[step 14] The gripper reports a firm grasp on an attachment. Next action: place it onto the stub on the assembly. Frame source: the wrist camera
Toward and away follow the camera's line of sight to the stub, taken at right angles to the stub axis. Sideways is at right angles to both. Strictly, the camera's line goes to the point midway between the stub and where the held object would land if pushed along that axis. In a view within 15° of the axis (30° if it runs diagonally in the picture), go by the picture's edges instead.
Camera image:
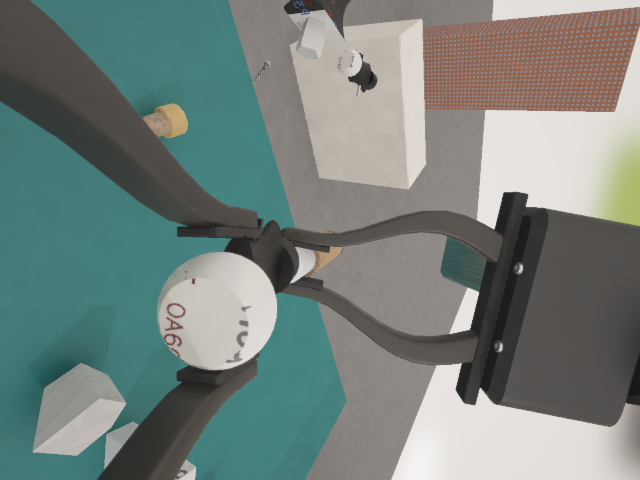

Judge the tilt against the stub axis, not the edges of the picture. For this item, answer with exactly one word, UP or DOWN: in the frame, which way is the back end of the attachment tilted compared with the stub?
DOWN
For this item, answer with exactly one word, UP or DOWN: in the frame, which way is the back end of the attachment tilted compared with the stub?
DOWN
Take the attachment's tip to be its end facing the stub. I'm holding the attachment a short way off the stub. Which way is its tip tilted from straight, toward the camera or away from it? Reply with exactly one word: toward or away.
away
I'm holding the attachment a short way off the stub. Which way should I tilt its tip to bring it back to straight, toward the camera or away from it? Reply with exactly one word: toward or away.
toward
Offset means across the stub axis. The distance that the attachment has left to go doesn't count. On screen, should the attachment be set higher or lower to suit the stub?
lower
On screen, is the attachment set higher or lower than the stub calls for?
higher
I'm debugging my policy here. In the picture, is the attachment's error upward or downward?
Upward
